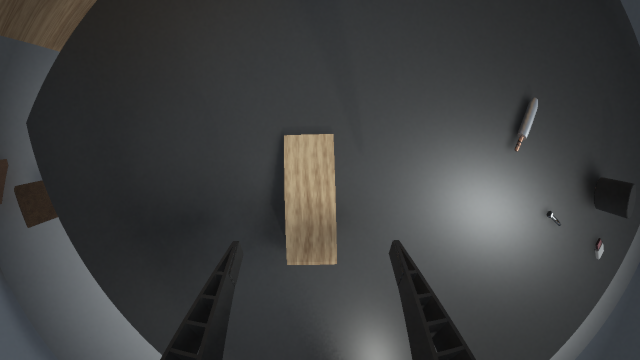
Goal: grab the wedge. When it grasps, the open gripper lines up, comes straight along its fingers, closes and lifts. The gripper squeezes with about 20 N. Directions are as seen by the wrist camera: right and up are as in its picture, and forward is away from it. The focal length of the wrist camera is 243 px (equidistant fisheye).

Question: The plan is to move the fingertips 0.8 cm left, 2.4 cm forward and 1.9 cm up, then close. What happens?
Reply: It's held firmly, and lifts cleanly.

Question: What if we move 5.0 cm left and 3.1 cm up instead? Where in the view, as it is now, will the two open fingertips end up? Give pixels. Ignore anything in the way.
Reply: (163, 189) and (296, 190)

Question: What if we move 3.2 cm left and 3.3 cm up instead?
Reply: (188, 186) and (331, 186)
